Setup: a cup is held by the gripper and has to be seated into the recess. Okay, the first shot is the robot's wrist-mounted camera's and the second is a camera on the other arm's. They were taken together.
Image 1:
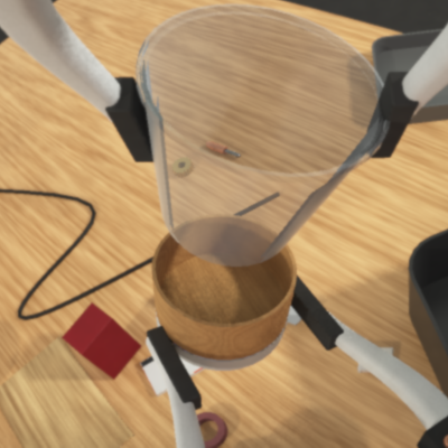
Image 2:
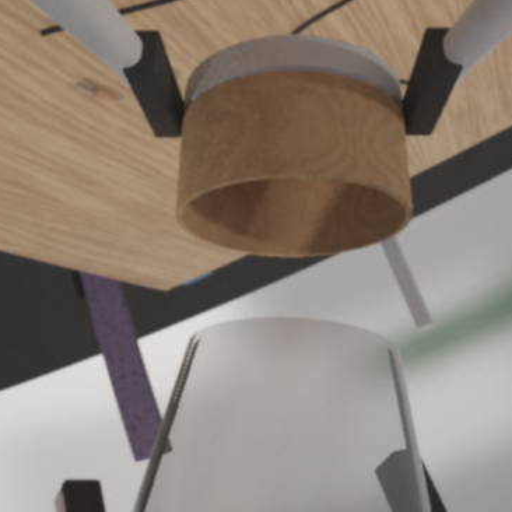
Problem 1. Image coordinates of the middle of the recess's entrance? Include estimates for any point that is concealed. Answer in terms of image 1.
[224, 266]
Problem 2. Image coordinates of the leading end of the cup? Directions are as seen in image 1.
[228, 208]
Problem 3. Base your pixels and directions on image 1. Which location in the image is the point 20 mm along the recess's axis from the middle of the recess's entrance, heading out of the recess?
[227, 229]
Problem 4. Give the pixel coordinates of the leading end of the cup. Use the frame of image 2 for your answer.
[293, 355]
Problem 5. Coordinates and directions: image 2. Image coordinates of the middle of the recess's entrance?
[293, 222]
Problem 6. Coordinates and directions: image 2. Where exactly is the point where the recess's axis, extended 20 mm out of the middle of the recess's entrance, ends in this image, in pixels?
[294, 310]
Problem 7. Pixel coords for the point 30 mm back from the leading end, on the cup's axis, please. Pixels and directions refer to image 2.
[284, 496]
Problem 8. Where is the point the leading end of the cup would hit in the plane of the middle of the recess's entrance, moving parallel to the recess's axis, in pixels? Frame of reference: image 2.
[293, 222]
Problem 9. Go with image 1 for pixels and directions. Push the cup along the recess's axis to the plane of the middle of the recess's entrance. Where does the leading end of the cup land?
[224, 265]
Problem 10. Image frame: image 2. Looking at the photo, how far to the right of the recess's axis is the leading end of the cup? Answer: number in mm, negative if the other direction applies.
0
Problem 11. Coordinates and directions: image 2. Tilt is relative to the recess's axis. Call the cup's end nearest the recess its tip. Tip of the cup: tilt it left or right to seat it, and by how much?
Left by 3°
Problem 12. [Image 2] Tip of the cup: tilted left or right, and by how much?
Right by 3°
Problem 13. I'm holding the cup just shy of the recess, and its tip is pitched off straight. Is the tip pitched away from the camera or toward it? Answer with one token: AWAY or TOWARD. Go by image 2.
AWAY
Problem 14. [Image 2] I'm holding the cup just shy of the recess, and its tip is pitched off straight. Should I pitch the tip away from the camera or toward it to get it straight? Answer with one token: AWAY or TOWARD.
TOWARD
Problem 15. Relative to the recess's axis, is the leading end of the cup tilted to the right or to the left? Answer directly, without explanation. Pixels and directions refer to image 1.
left
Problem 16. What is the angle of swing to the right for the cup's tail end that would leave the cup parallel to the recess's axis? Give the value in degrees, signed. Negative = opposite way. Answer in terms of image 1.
-8
